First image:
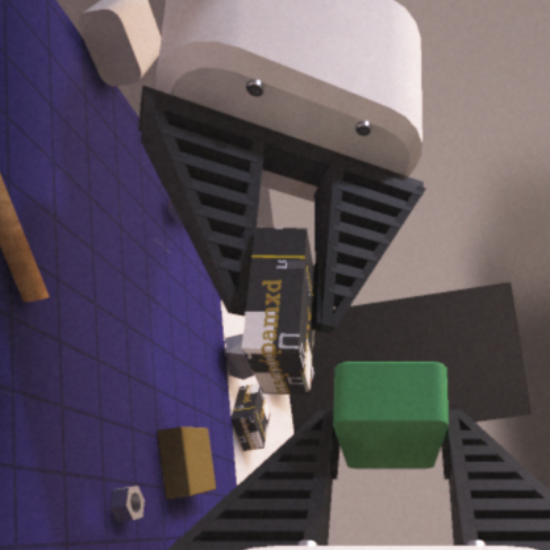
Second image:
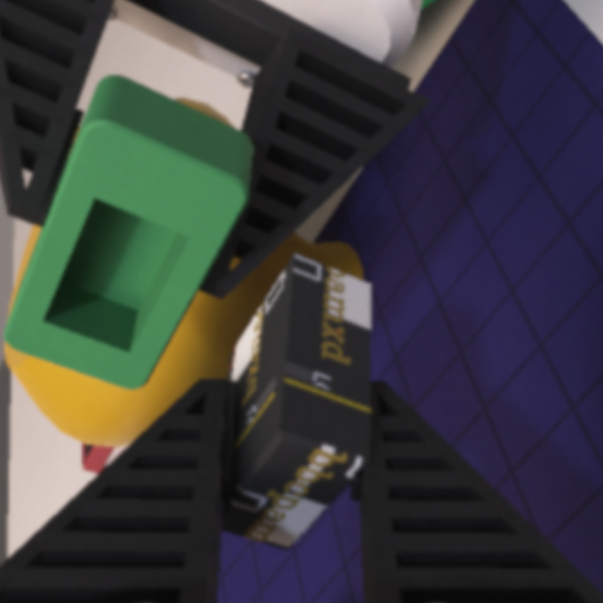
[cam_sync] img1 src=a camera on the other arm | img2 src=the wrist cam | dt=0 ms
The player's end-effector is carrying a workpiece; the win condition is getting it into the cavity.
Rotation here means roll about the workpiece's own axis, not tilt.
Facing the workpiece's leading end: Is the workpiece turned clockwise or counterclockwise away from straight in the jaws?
Counterclockwise
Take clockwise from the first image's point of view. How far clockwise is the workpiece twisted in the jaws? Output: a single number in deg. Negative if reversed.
-25
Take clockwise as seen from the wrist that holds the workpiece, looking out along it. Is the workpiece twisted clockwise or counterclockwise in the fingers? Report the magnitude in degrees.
Clockwise, 25 deg
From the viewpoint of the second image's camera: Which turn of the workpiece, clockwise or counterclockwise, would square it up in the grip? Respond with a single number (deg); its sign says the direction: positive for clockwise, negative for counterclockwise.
-25
